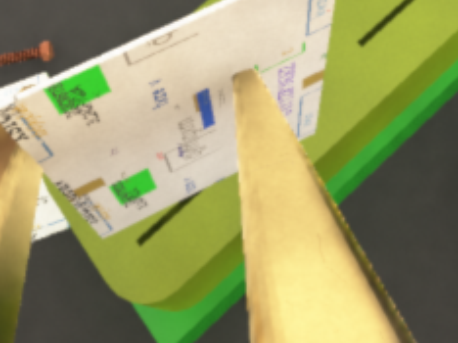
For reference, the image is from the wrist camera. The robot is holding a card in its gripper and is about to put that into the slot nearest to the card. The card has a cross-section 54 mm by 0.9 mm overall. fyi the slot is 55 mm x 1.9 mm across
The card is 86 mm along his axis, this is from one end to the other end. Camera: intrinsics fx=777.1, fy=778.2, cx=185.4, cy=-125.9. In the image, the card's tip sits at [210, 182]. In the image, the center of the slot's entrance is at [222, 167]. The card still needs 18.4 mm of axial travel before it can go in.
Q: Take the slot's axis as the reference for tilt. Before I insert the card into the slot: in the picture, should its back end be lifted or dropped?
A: Dropped

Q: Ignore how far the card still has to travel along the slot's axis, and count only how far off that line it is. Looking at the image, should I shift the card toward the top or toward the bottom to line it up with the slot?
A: Shift it toward the top of the image.

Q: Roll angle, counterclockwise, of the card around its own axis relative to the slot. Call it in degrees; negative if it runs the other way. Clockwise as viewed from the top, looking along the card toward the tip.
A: -14

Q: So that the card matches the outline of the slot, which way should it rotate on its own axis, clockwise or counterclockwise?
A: counterclockwise

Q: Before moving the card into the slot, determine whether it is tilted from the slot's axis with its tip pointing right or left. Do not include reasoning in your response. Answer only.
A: left

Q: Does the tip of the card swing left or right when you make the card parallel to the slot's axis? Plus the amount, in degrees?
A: 5 degrees right

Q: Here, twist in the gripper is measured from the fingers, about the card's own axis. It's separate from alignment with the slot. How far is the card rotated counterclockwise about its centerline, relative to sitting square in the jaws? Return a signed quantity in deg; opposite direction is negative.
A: 22

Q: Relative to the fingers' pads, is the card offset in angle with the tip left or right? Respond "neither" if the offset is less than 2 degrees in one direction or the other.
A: neither

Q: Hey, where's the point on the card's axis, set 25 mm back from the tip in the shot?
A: [203, 151]

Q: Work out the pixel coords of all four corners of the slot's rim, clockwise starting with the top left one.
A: [137, 239], [298, 94], [303, 100], [141, 245]

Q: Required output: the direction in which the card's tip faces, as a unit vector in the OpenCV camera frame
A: [0.09, 0.58, 0.81]

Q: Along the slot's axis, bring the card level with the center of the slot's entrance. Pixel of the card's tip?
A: [221, 196]
